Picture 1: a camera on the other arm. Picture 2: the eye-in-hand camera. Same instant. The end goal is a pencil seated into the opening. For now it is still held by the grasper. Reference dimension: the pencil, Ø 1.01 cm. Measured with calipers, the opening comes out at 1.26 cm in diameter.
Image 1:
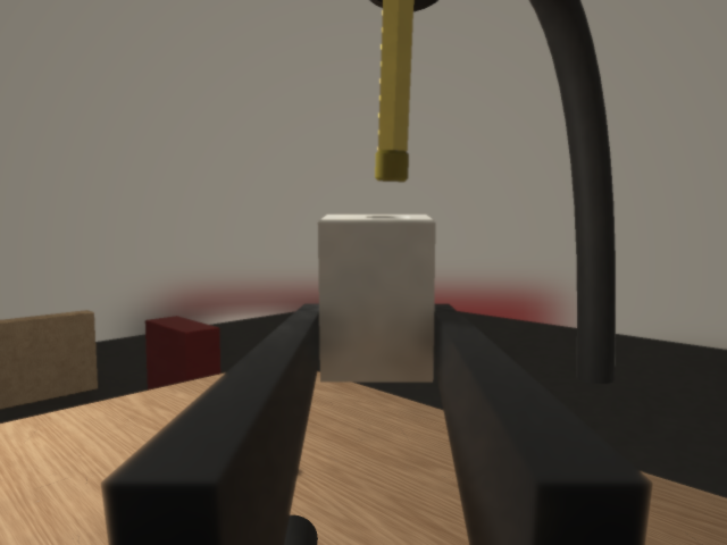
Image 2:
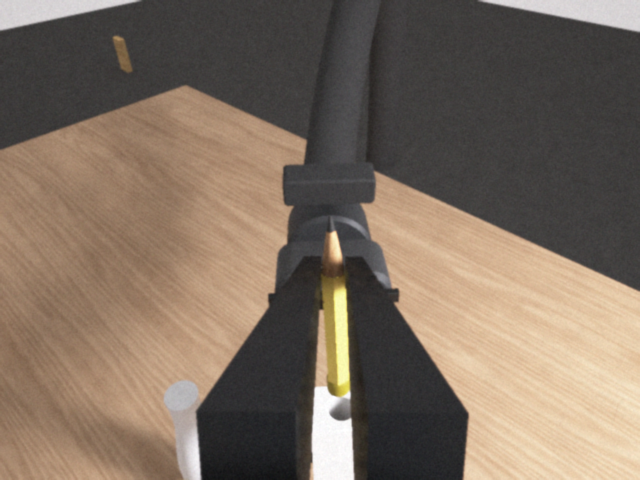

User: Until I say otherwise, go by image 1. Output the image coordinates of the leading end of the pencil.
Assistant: (391, 181)

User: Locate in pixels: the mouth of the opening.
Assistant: (387, 217)

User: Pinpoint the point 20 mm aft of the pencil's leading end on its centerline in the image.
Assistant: (393, 113)

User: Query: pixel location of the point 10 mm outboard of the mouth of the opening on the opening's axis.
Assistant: (387, 184)

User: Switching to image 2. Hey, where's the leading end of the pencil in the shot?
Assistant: (338, 389)

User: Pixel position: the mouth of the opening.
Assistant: (341, 407)

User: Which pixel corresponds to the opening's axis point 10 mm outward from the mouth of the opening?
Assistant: (341, 394)

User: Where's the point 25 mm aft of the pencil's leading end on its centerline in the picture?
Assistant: (336, 351)

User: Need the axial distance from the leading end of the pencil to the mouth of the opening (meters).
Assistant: 0.011

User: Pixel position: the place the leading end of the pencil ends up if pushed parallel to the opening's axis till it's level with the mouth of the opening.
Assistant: (338, 404)

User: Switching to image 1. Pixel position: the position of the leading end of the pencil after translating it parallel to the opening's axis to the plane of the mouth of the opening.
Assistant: (391, 217)

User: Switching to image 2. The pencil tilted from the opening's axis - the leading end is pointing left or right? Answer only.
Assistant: Right

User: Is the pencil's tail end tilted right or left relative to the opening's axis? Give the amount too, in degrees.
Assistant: 2.0° left

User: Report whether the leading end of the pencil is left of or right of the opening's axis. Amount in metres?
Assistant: 0.001 m left

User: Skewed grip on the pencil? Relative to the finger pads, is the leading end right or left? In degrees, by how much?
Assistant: 2.4° right

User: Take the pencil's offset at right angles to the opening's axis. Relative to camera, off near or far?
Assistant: Far
